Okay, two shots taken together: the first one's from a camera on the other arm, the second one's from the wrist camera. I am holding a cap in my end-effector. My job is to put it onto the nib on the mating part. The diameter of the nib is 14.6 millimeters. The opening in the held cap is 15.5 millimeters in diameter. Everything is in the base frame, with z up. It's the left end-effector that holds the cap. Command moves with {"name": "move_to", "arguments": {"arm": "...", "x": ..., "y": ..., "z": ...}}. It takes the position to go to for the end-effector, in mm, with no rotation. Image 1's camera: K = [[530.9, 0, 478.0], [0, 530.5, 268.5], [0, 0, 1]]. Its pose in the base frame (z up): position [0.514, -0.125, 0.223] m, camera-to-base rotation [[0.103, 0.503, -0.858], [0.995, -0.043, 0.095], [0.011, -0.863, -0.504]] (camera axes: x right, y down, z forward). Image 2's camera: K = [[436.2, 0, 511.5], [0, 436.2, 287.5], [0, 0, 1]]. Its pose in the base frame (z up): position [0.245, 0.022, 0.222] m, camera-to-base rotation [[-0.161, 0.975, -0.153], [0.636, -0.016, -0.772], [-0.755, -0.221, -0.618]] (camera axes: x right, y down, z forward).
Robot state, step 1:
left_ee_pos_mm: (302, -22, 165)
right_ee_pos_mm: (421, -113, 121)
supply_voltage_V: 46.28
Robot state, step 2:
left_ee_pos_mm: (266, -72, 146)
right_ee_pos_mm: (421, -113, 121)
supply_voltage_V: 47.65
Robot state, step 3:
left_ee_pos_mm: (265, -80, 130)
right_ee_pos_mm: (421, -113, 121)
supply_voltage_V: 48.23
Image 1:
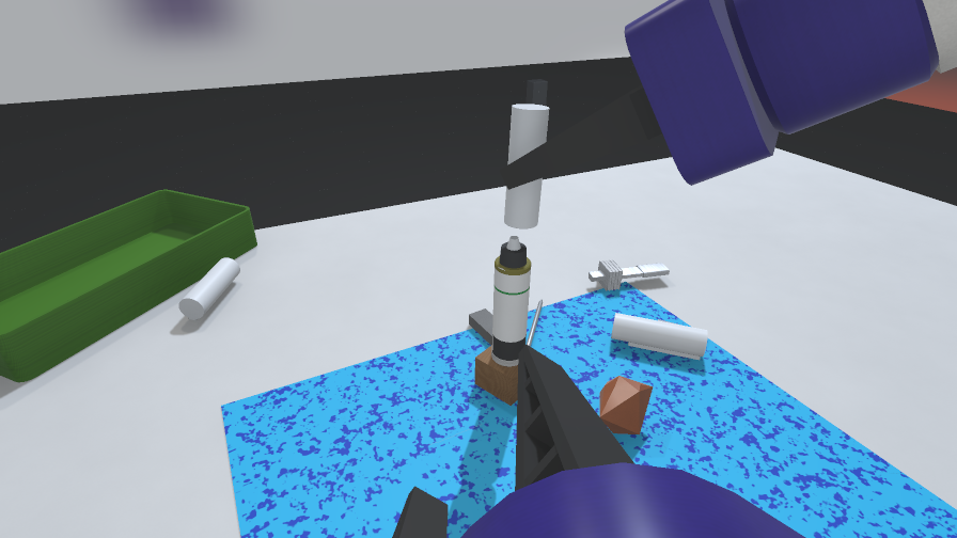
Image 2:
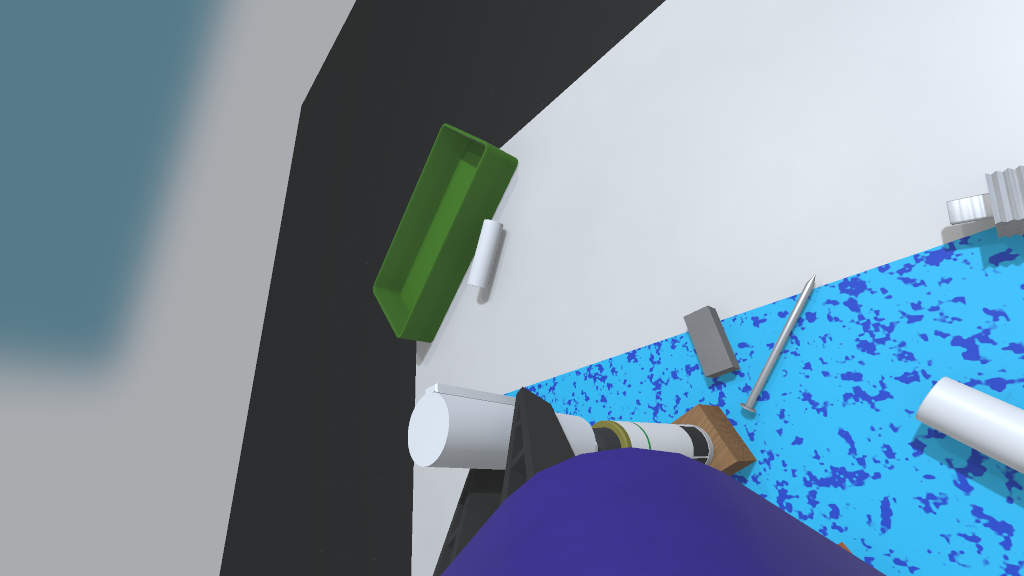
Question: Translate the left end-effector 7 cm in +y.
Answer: {"name": "move_to", "arguments": {"arm": "left", "x": 265, "y": -10, "z": 130}}
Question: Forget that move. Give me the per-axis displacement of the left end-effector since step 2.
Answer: (-1, -8, -16)
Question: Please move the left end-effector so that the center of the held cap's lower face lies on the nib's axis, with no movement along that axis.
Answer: {"name": "move_to", "arguments": {"arm": "left", "x": 268, "y": -84, "z": 130}}
